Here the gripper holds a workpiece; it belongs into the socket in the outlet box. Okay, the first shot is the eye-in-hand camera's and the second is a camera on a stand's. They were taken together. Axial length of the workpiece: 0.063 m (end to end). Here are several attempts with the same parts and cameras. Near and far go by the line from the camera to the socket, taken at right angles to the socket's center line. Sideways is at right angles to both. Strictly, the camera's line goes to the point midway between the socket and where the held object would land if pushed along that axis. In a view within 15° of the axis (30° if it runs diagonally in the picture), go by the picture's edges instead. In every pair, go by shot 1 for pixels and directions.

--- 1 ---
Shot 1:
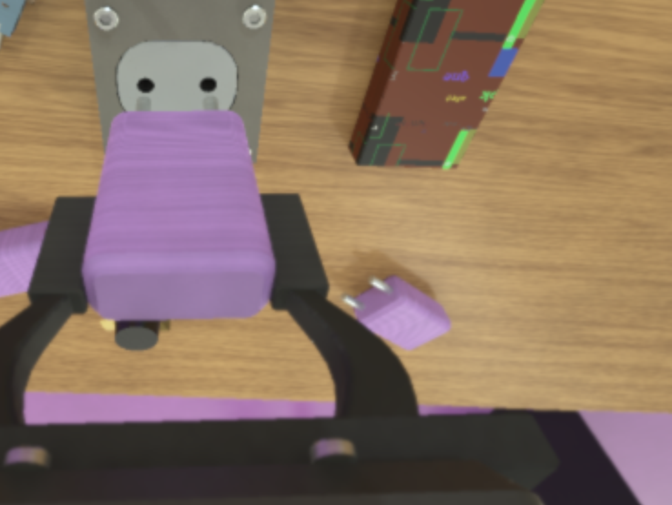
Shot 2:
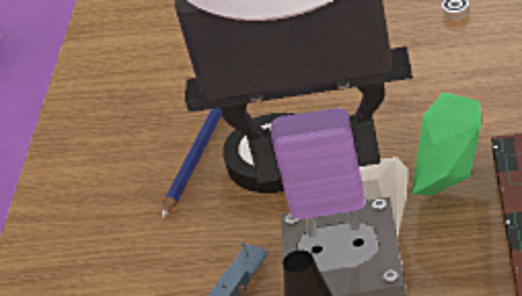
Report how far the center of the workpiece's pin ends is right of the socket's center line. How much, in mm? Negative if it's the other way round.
0.0
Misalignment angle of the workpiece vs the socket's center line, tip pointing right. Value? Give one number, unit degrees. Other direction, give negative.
0.0
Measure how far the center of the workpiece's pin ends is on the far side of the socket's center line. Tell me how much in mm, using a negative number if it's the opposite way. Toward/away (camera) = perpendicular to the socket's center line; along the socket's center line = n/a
0.0
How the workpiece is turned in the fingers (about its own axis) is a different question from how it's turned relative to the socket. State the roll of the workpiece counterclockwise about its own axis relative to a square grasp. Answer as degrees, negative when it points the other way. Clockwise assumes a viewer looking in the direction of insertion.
0.0
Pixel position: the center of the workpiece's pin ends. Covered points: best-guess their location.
(177, 101)
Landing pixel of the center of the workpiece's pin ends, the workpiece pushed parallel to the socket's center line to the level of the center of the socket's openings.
(177, 85)

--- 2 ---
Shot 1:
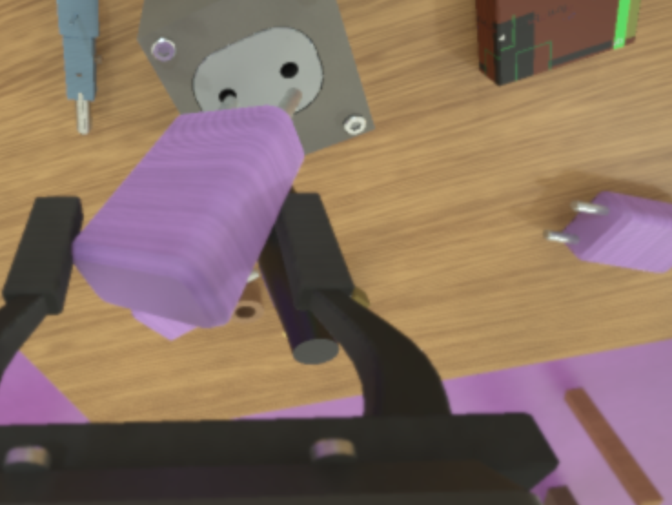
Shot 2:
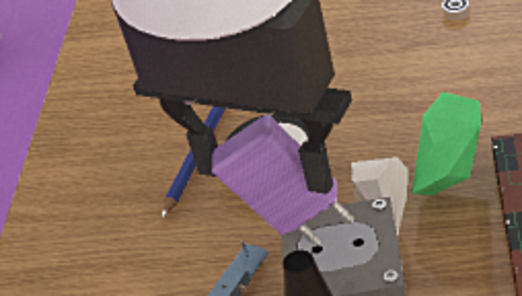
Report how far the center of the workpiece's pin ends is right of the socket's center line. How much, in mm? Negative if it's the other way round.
0.0
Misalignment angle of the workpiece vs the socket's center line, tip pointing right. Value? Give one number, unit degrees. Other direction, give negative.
30.0
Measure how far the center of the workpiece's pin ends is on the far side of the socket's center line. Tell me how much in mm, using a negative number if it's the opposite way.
-0.2
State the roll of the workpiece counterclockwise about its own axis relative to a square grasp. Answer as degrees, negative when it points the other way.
28.2
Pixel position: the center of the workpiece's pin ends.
(262, 97)
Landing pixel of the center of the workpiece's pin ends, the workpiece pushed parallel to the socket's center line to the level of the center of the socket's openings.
(257, 82)

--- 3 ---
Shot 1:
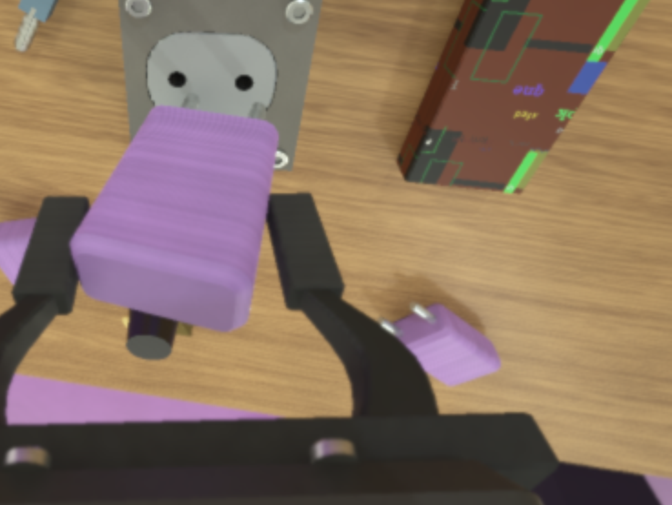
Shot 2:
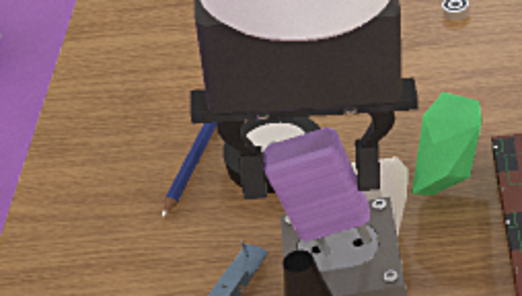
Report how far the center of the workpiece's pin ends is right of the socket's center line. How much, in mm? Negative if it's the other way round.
4.6
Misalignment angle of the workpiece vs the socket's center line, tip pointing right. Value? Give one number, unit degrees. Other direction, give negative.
9.9
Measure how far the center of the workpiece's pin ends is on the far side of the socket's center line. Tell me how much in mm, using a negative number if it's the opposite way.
5.1
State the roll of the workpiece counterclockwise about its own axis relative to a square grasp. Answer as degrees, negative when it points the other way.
0.0
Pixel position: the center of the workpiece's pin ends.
(225, 103)
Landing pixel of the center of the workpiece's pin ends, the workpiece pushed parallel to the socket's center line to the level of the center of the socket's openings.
(225, 97)
